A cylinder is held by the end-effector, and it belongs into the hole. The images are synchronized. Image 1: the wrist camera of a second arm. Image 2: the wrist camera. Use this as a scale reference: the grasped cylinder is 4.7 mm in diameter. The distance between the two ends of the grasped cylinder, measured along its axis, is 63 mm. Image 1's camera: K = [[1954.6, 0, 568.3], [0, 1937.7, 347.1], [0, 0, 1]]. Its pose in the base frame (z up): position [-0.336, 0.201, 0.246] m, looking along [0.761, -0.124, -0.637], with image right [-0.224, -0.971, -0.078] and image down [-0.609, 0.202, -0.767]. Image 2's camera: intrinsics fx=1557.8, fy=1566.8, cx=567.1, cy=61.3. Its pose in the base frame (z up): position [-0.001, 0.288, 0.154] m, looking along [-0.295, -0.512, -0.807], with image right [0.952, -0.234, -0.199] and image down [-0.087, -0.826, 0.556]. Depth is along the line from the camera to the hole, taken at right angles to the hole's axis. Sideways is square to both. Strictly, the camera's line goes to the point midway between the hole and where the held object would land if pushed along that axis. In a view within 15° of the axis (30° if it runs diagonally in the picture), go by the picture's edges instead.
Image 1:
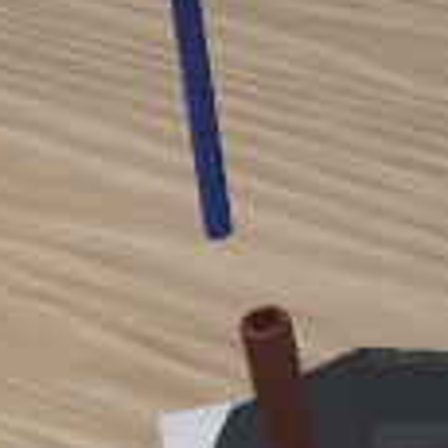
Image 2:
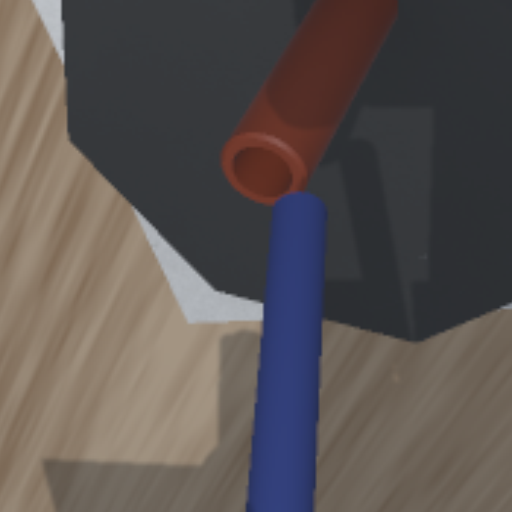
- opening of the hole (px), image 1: (264, 320)
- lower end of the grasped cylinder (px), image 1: (219, 236)
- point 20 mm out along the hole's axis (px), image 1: (241, 224)
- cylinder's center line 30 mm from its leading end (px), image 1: (194, 61)
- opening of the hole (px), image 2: (262, 172)
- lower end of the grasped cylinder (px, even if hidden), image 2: (300, 208)
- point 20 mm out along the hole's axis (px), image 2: (178, 316)
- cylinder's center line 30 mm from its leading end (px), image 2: (281, 482)
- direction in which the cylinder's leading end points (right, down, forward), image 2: [-0.10, -0.57, 0.82]
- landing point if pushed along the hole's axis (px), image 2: (342, 127)
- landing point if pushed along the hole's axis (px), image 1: (232, 290)
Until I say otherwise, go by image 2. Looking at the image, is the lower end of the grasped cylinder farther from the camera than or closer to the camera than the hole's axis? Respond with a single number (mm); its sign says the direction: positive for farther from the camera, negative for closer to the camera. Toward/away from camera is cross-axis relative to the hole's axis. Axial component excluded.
-10
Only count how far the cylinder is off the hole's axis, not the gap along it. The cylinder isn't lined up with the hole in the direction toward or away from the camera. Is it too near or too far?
Too near
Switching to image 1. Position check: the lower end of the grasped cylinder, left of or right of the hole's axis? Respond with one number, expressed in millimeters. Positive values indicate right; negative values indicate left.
-4
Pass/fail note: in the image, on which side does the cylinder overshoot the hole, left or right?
Left
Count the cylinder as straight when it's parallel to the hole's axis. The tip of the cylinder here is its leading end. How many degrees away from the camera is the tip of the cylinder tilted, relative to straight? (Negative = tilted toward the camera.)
-16.4°
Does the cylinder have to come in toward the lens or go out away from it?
in
